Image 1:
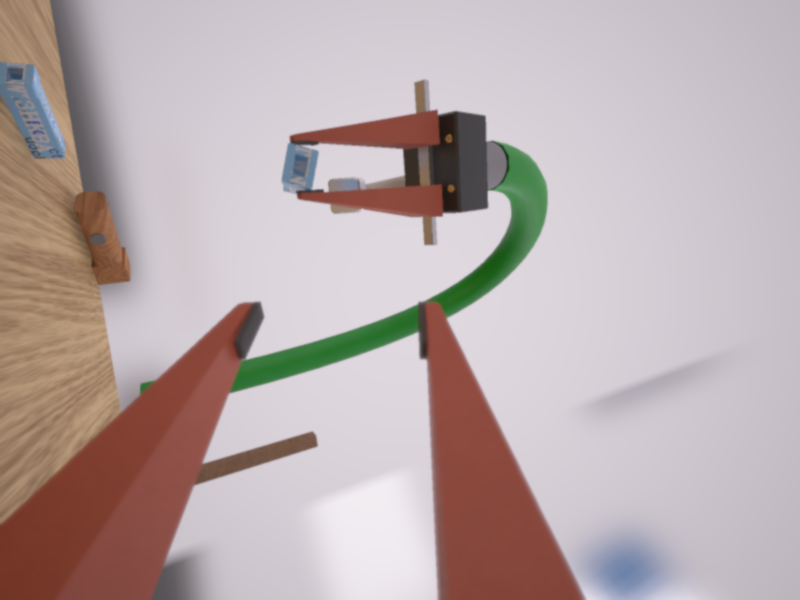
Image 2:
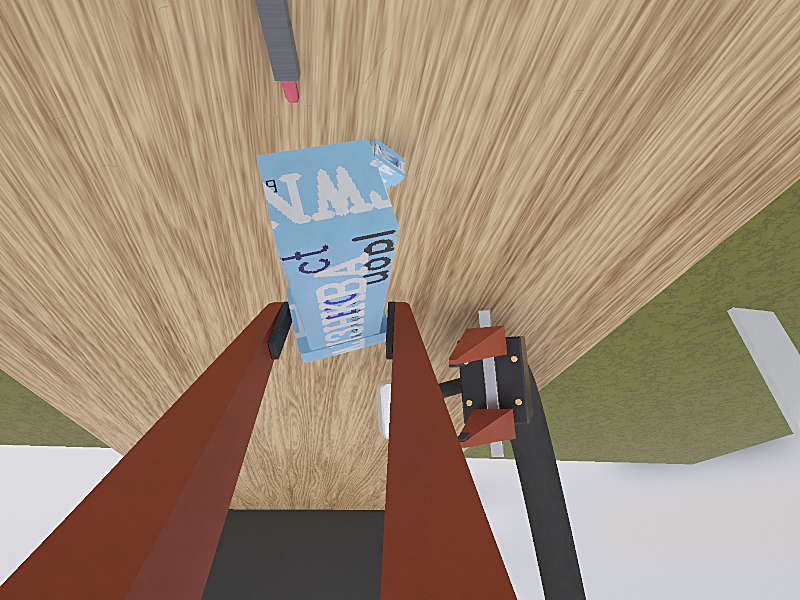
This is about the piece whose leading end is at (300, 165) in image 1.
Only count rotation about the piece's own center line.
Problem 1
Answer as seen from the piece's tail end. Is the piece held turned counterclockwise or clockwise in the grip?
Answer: counterclockwise
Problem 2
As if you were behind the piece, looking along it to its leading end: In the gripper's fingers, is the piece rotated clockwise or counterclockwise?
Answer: counterclockwise
